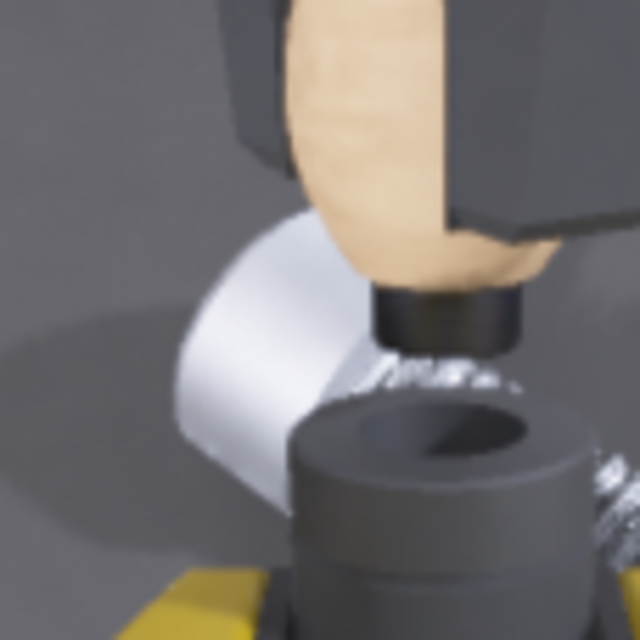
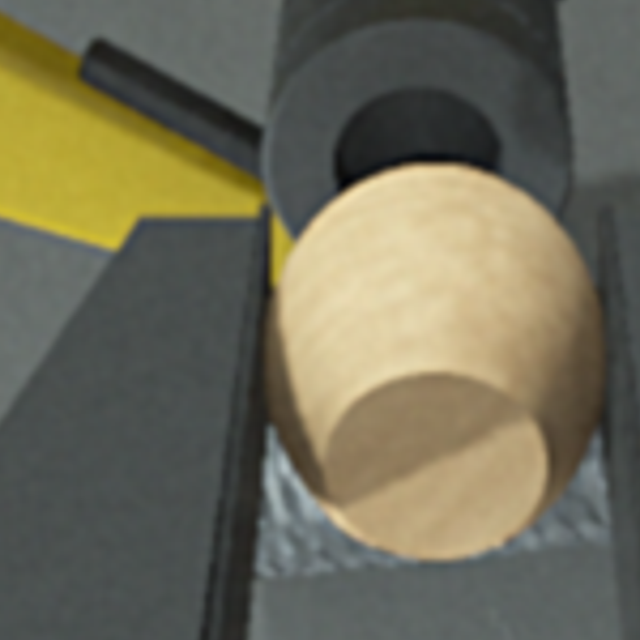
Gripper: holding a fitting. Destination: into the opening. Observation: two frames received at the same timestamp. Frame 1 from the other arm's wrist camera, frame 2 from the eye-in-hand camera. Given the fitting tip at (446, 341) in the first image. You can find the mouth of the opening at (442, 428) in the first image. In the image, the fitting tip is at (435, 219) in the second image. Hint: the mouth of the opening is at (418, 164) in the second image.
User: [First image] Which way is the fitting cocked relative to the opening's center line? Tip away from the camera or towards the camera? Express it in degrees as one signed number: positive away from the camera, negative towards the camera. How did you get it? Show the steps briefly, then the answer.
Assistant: Tip at (446, 341)
10 mm back along its center line: (446, 195)
If it were straight, that would be at (446, 195)
The difference has a component of 0.0 px towards the camera
At about 2.87 px/mm, that's 0.0 / 2.87 = 0.0 mm
Its back end leans asin(0.0 / 10) = 0° that way
Final answer: 0

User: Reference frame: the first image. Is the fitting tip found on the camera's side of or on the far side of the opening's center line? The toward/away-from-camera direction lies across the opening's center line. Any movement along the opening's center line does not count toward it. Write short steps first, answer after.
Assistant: The first image: tip at (446, 341), opening at (442, 428)
The second image: tip at (435, 219), opening at (418, 164)
Let g be the gap along the axis, d the offset away from the first image's camera, and s the offset to the right in the first image
s ≈ 0.3 mm
In the first image it looks 5.9 mm out along the axis: 0.94 g + 0.33 d = 5.9
In the second image it looks 1.1 mm across the axis (right is positive): 0.85 d - 0.52 s = 1.1
Solving: g = 5.8 mm, d = 1.5 mm
Final answer: Far side

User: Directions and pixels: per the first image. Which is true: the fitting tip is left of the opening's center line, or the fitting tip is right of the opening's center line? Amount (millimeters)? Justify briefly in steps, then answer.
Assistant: Tip at (446, 341), opening at (442, 428)
Gap along the axis ≈ 5.7 mm
Pushed straight in, it lands at (446, 421)
Its miss has a component of 4.8 px right
Scale that way ≈ 14.58 px/mm
Offset = 4.8 / 14.58 = 0.3 mm
Final answer: Right, 0.3 mm
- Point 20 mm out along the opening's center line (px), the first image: (441, 132)
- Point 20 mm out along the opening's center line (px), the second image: (417, 316)
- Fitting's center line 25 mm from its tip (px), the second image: (435, 428)
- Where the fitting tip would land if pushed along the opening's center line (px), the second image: (434, 179)
